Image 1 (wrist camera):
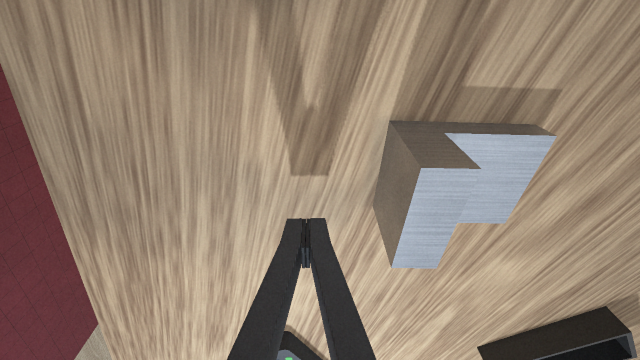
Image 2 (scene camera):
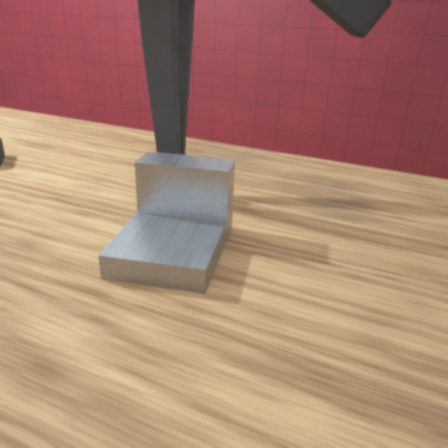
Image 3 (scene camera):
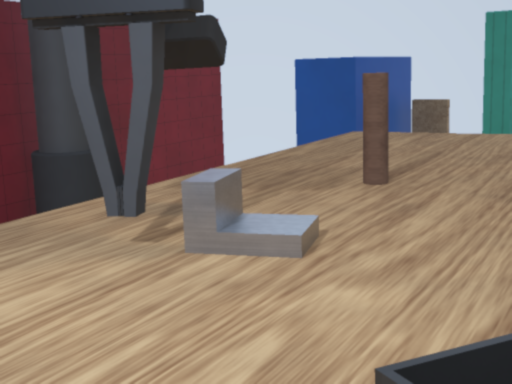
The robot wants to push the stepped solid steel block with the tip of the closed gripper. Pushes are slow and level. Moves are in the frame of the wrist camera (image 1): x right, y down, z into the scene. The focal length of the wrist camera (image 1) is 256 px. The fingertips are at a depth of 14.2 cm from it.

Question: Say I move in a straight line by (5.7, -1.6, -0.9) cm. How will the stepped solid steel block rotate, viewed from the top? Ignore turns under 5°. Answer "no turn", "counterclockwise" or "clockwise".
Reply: no turn

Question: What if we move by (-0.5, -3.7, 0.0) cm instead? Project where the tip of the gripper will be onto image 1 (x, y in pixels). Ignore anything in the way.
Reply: (297, 161)

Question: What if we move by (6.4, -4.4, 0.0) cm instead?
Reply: (421, 150)

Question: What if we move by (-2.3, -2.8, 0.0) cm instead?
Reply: (264, 177)

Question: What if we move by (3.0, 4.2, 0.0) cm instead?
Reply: (360, 304)
